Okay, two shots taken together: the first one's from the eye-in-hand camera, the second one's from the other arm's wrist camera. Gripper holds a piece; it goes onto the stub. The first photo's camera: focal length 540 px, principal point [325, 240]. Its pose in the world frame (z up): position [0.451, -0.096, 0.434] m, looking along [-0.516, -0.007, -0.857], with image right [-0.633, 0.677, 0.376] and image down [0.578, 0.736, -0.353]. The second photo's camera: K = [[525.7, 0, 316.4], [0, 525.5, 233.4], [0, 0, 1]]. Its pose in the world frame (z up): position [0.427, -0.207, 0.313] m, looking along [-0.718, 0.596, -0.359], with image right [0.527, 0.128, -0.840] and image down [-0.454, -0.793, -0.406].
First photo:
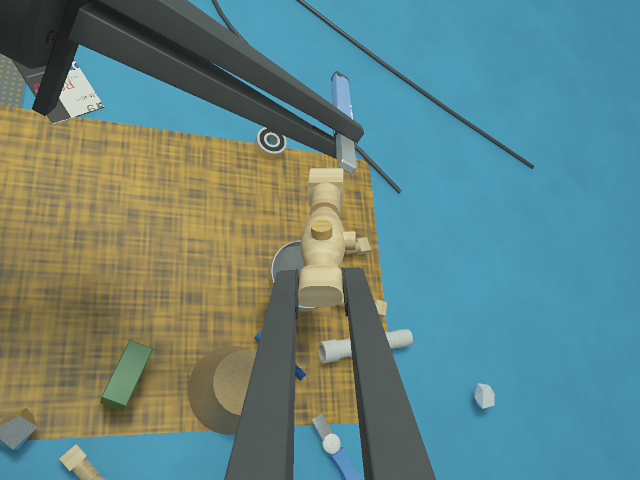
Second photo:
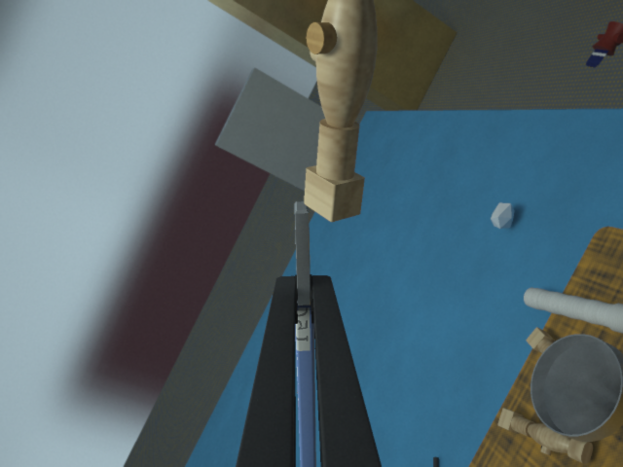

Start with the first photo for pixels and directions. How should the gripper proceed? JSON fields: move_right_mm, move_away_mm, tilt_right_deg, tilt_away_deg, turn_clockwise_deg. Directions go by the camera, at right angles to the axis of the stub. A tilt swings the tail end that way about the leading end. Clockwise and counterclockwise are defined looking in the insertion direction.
{"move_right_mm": 8.2, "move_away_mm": -4.4, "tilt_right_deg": 2, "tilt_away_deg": -4, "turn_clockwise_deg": 34}
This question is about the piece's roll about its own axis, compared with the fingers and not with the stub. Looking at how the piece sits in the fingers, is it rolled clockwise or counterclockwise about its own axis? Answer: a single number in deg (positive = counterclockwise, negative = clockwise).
0
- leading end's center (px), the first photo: [326, 179]
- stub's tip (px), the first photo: [347, 167]
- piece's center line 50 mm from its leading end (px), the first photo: [322, 258]
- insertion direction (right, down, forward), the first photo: [0.00, -0.53, 0.85]
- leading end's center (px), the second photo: [331, 209]
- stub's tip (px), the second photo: [301, 205]
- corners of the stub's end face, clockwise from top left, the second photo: [295, 201], [307, 200], [308, 210], [295, 210]
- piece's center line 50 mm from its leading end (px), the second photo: [349, 15]
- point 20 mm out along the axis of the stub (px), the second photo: [299, 138]
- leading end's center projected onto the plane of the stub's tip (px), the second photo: [331, 211]
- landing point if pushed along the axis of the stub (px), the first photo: [326, 179]
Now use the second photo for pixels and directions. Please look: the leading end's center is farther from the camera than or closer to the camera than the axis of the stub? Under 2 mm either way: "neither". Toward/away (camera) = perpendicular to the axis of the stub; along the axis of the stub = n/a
closer
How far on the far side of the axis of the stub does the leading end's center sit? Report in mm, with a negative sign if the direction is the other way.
-3.9
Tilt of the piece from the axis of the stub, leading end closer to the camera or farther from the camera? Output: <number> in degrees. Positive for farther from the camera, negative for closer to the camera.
-1
